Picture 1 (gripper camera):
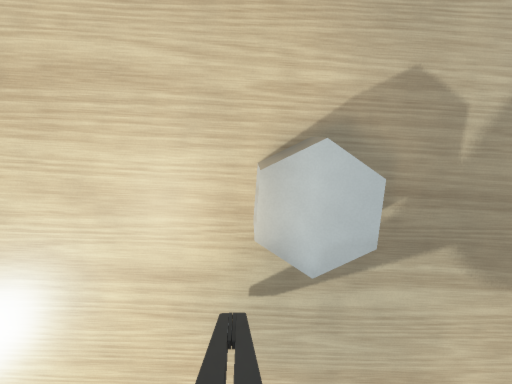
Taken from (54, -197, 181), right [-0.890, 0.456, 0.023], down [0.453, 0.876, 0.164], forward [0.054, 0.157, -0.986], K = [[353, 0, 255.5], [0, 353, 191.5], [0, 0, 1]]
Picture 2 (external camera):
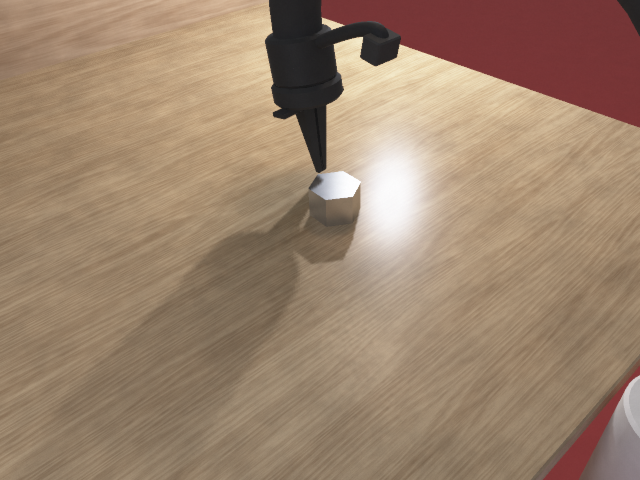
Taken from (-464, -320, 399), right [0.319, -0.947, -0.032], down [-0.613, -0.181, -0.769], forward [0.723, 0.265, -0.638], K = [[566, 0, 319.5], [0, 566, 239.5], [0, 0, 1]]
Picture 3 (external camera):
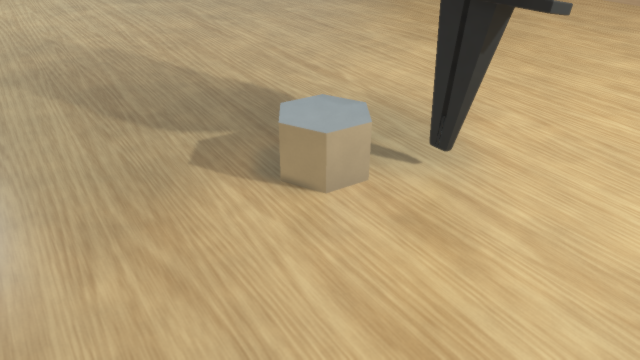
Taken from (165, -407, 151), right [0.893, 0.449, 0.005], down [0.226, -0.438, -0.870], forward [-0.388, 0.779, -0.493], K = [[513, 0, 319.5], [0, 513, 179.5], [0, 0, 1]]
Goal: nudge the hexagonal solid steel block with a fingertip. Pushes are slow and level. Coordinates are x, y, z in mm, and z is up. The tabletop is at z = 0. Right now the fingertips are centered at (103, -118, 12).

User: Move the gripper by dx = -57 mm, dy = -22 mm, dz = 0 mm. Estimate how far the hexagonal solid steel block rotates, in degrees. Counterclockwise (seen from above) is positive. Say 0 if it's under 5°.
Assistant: 22

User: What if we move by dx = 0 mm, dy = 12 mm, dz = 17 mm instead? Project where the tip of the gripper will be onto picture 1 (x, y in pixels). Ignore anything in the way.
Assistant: (243, 355)

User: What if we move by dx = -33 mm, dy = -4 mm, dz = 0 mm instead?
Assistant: (287, 281)

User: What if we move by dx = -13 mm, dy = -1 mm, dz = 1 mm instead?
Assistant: (254, 304)
